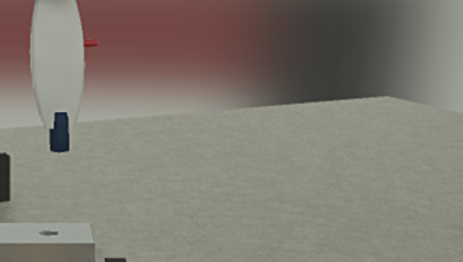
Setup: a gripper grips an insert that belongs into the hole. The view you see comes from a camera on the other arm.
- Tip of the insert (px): (60, 151)
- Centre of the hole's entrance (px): (48, 232)
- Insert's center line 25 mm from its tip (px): (55, 14)
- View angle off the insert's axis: 79 degrees
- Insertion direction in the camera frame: [0.01, 0.96, 0.28]
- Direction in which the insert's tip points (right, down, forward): [0.04, 0.96, 0.27]
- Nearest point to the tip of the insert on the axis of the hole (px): (49, 147)
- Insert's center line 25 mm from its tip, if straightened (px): (61, 14)
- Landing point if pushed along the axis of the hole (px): (59, 237)
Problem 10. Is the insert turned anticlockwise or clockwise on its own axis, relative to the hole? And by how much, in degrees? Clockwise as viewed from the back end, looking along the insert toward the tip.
Hard to tell from this view: somewhere between 4 degrees clockwise and 25 degrees anticlockwise. A closer look or another angle would help.
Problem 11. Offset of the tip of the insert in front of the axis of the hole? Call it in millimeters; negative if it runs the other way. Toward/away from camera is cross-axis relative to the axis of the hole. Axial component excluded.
3.5
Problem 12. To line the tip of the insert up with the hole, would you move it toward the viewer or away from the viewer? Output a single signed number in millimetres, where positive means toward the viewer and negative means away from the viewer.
-3.5
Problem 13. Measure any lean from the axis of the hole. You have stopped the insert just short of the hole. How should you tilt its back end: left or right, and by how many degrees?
Right, 2°
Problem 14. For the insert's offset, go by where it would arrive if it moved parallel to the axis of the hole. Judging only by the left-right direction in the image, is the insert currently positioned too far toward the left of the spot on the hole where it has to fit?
No
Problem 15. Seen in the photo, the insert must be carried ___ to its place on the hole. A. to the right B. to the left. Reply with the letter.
B
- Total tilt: 2 degrees
